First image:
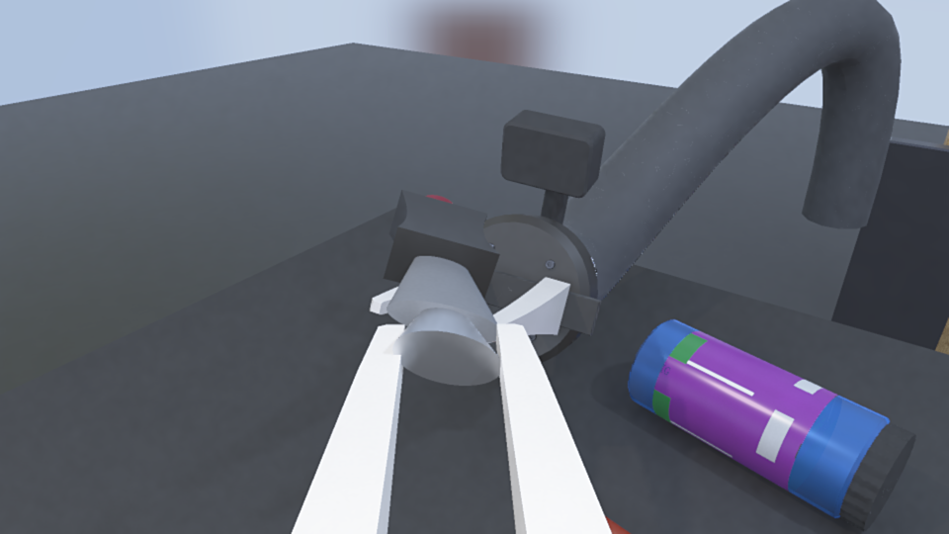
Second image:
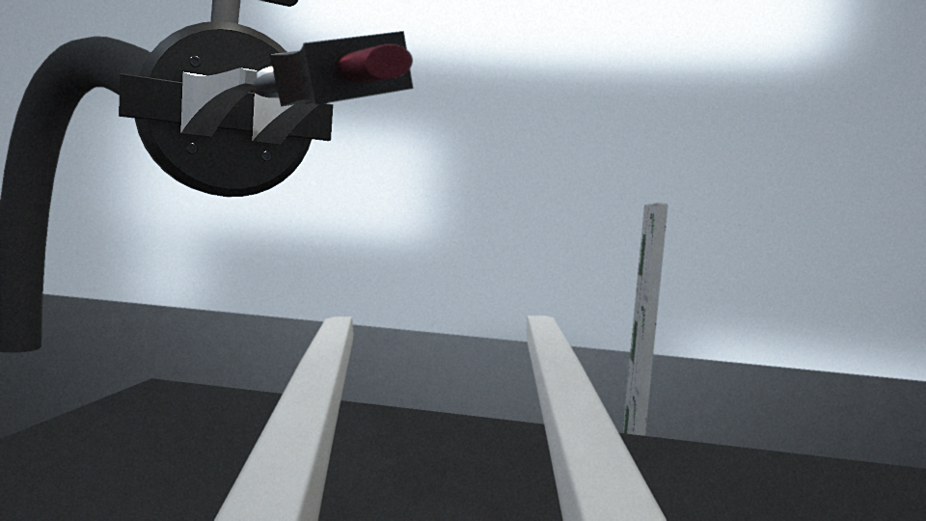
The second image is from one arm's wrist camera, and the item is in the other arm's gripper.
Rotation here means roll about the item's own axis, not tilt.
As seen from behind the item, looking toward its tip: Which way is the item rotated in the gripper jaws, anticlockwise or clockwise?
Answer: clockwise

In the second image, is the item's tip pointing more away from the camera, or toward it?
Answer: toward
